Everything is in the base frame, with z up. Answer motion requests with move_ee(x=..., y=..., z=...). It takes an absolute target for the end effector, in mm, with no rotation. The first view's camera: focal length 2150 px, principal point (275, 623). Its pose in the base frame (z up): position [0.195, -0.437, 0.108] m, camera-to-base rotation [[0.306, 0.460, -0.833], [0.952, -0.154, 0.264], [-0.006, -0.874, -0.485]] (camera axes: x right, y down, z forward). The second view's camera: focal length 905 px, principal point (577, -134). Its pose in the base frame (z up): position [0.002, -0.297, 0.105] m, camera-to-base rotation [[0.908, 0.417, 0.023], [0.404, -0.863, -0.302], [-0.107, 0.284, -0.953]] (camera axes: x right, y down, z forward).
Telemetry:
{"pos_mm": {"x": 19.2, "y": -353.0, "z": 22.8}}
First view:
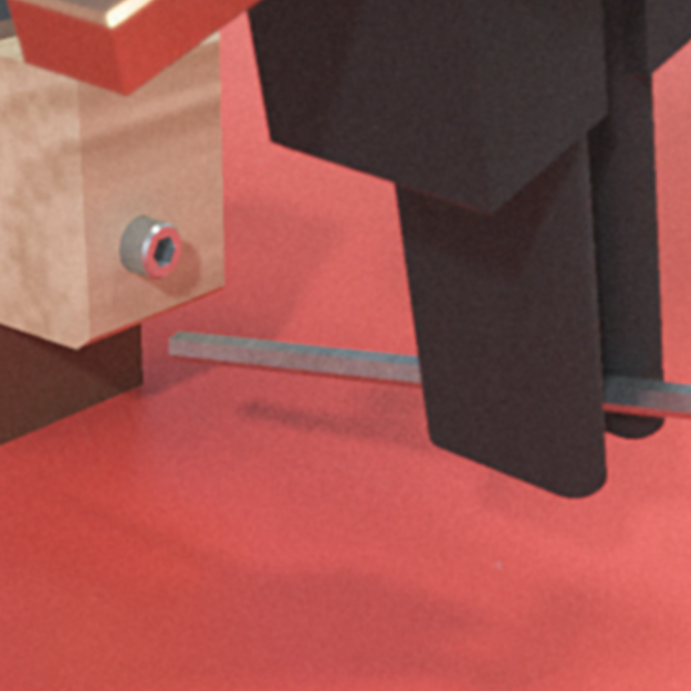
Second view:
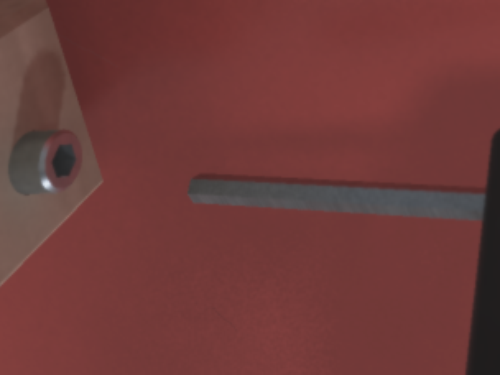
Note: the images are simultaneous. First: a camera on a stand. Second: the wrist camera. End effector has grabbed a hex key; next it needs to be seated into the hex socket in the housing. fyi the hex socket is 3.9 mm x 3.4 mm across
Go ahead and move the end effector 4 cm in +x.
move_ee(x=59.2, y=-353.0, z=22.8)
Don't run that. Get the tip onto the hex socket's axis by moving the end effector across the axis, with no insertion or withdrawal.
move_ee(x=14.7, y=-345.7, z=29.2)
